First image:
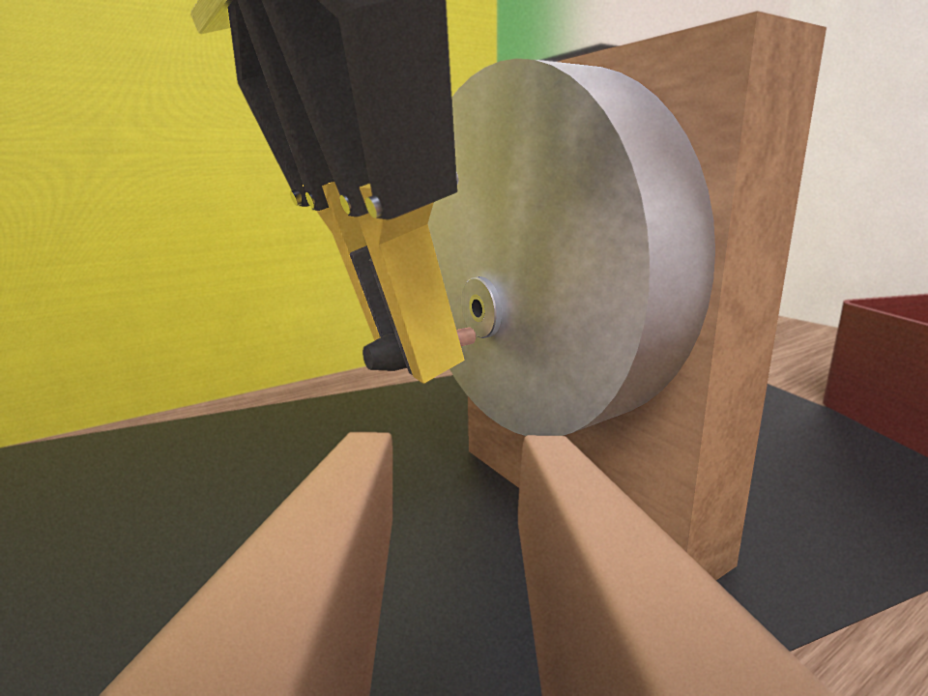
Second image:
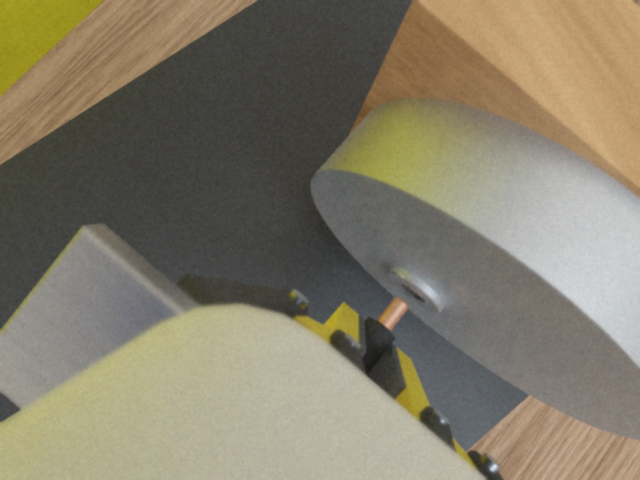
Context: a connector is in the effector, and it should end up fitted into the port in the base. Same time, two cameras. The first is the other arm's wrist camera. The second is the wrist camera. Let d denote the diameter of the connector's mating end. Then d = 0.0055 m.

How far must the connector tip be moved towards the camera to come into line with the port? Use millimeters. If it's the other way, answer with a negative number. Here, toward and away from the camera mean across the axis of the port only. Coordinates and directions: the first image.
2

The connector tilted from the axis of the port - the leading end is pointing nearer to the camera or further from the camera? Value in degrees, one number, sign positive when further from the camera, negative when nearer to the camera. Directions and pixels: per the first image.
0

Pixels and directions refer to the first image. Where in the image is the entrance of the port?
(477, 308)

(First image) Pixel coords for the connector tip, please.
(472, 335)

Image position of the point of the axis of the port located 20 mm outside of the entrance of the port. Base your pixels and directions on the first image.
(422, 318)

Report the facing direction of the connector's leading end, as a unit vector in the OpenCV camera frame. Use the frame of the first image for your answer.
[0.84, -0.19, 0.51]

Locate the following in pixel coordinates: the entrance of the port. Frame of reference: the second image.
(413, 293)

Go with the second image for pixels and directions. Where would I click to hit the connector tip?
(402, 301)

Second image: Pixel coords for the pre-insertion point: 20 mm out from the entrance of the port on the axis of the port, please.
(372, 344)

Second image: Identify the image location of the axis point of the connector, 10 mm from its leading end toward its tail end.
(383, 325)

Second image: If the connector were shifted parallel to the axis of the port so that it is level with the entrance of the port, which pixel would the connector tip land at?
(407, 295)

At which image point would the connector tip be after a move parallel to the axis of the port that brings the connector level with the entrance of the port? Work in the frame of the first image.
(478, 333)
